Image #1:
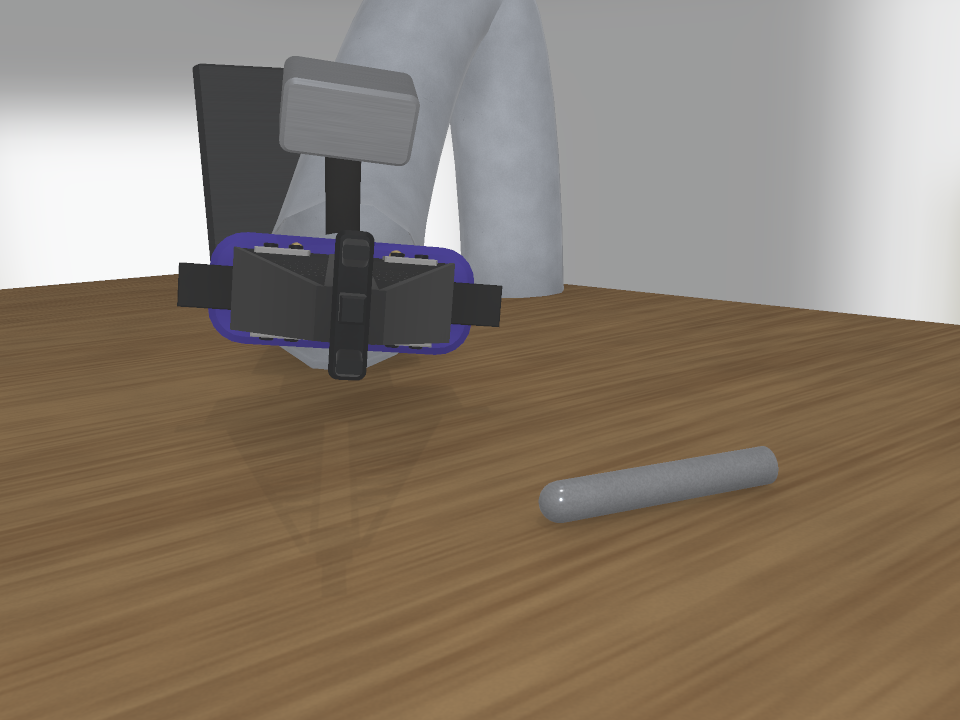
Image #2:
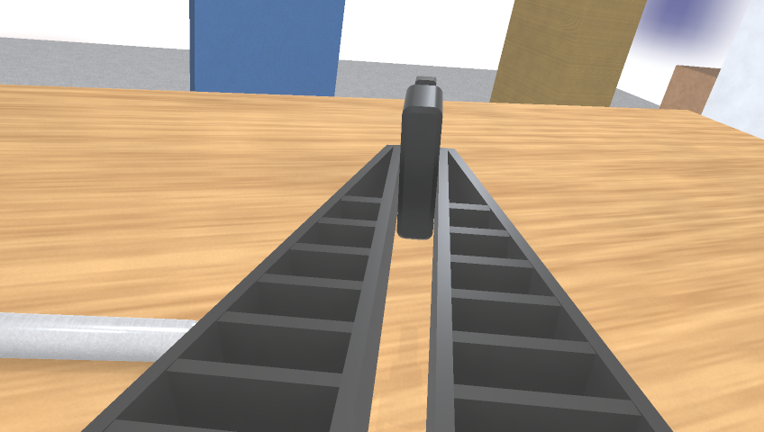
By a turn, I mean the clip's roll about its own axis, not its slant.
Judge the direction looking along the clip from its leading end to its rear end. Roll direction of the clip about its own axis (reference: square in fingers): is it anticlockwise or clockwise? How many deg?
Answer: 0.0 degrees
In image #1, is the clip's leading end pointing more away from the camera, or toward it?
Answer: toward
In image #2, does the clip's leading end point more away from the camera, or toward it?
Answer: away
